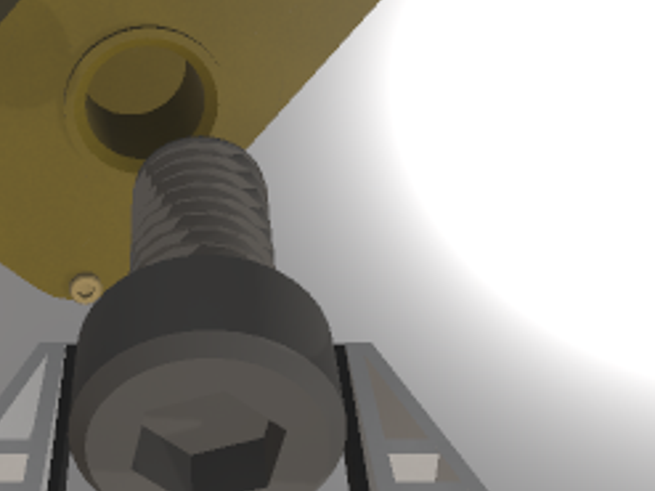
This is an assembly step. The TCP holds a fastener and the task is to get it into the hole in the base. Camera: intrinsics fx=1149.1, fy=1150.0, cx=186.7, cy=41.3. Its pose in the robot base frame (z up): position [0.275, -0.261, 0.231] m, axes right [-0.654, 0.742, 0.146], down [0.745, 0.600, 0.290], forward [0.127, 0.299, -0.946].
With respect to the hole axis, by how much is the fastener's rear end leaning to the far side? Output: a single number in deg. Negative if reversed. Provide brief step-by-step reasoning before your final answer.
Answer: Tip at [199, 188]
30 mm back along its center line: [204, 331]
If it were straight, that would be at [238, 289]
The difference has a component of 31.0 px to the far side
At about 7.09 px/mm, that's 31.0 / 7.09 = 4.4 mm
Its rear end leans asin(4.4 / 30) = 8° that way, so its tip points to the near side
So: 8
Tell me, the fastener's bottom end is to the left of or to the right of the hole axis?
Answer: Right
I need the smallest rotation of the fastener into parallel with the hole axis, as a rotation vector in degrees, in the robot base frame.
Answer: [2, -14, 0]
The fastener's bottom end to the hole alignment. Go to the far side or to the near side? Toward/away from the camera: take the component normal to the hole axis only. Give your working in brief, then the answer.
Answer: Tip at [199, 188], hole at [146, 107]
Gap along the axis ≈ 29.3 mm
Pushed straight in, it lands at [172, 118]
Its miss has a component of 19.3 px to the far side
Scale that way ≈ 5.46 px/mm
Offset = 19.3 / 5.46 = 3.5 mm
So: Near side
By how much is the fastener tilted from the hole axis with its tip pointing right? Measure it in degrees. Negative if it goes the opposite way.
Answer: 11
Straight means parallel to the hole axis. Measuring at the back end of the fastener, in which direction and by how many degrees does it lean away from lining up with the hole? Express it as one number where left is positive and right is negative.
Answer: +11°
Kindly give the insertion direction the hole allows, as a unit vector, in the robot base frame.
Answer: [0.00, 0.00, -1.00]
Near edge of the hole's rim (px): [127, 53]
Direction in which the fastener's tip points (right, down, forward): [-0.01, -0.48, 0.88]
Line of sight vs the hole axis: 21 deg
